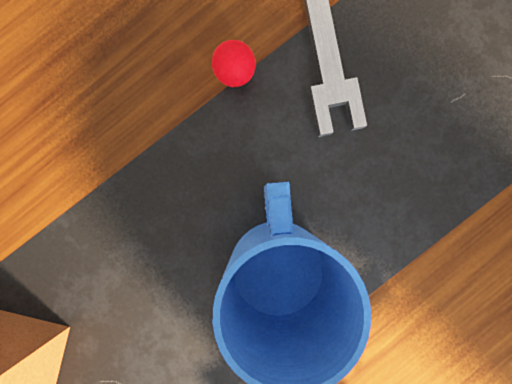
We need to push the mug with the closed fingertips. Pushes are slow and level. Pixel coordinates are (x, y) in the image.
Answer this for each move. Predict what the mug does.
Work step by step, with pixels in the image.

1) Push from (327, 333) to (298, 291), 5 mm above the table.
Center of mass: (281, 275)
Looking along the push, its line passes 1 mm right of the center of mass.
That leaves almost no lever to turn it.
Answer: It slides along with almost no turn.
